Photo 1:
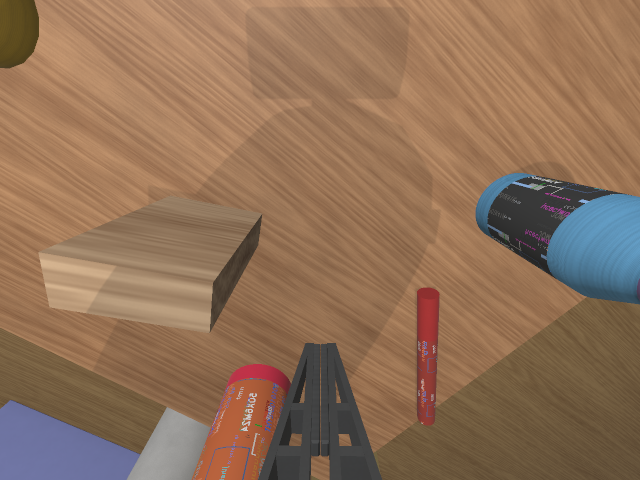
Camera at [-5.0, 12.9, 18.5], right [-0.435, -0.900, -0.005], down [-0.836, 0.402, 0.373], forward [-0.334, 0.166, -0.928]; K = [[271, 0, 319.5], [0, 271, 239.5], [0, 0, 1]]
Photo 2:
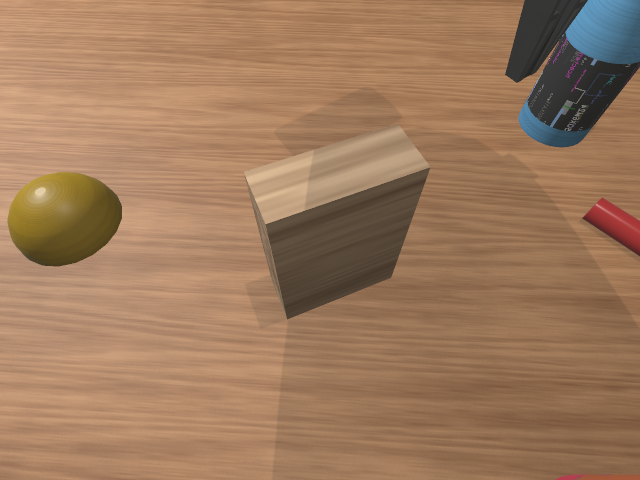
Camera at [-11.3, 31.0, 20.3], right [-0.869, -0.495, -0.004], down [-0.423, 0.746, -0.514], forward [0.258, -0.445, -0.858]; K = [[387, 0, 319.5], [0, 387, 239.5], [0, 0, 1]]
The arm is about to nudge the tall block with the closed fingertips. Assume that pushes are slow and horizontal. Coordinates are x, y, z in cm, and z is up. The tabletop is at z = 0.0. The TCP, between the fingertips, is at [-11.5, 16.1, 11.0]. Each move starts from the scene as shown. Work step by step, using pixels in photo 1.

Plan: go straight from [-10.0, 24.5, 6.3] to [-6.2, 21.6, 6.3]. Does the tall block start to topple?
Center of mass: [185, 247]
Path: [171, 317] to [171, 238]
The push is 6.3 cm up, and the edge of the base is 1.3 cm past the center of mass.
Tipping takes table friction over about 0.2, and most tables have more.
Answer: Yes

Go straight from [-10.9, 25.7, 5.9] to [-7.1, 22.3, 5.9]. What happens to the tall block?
Center of mass: [185, 247]
Path: [167, 332] to [174, 255]
The push is 5.9 cm up, and the edge of the base is 1.3 cm past the center of mass.
Tipping takes table friction over about 0.2, and most tables have more.
Answer: It starts to tip over.

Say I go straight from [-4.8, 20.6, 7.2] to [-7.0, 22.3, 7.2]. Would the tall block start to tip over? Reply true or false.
Center of mass: [185, 247]
Path: [160, 209] to [161, 264]
The push is 7.2 cm up, and the edge of the base is 1.3 cm past the center of mass.
Tipping takes table friction over about 0.2, and most tables have more.
Answer: true
